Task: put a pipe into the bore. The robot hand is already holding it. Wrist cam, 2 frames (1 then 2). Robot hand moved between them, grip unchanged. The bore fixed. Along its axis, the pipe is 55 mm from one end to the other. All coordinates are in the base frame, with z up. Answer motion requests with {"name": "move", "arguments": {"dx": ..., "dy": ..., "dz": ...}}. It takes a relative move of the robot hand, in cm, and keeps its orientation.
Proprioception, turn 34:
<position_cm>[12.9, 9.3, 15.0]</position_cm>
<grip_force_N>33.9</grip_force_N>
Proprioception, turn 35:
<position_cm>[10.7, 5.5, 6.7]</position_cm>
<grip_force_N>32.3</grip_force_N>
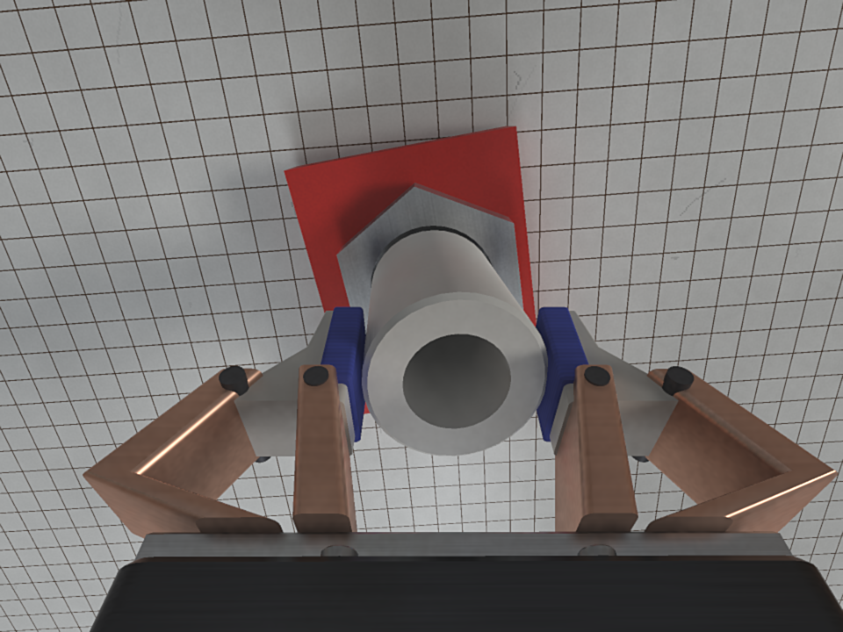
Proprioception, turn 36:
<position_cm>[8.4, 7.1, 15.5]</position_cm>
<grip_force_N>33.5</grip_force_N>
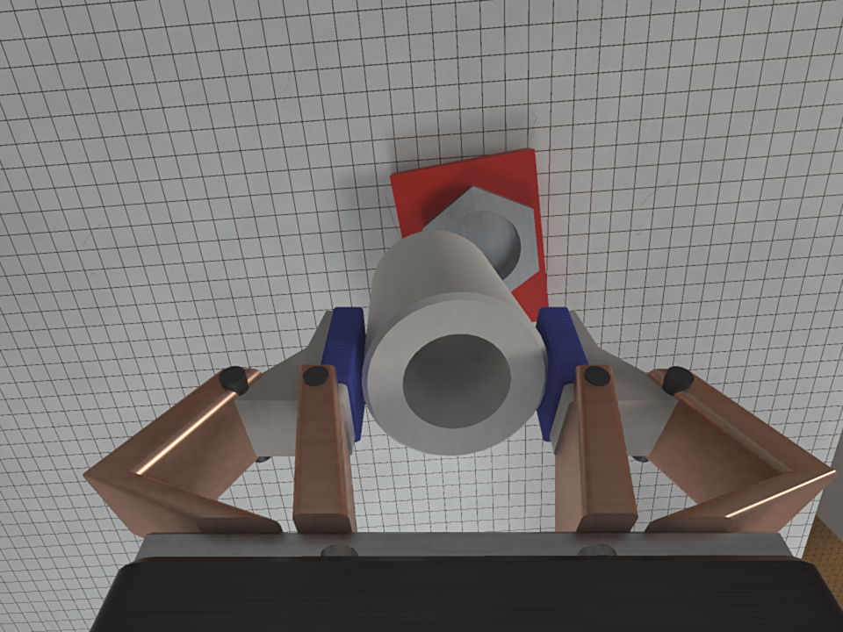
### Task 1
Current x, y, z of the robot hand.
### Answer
[8.4, 7.1, 15.5]

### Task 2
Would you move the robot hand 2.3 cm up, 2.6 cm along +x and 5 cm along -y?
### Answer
{"name": "move", "arguments": {"dx": 2.6, "dy": -5.0, "dz": 2.3}}
